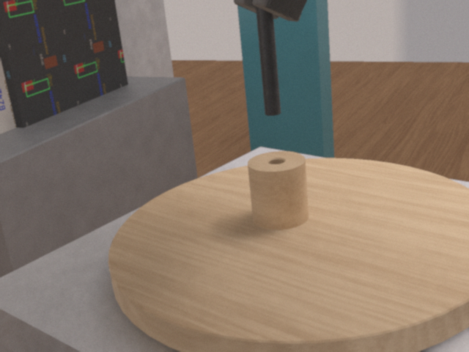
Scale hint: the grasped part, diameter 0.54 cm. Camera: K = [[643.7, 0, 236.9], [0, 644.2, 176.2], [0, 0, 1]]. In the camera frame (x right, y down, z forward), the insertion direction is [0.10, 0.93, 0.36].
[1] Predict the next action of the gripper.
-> It's lined up and straight, so slide it straight in.
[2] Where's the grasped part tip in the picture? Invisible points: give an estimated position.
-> (272, 113)
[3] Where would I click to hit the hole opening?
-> (276, 160)
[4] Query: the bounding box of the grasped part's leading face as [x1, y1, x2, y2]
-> [265, 111, 280, 115]
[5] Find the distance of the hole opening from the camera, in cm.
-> 22.2 cm
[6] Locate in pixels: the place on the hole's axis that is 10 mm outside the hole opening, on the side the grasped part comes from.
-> (274, 133)
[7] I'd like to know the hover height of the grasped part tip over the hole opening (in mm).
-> 16.9 mm
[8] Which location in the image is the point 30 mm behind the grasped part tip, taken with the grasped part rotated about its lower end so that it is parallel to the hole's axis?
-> (265, 22)
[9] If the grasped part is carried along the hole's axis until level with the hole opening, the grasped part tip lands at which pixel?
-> (276, 160)
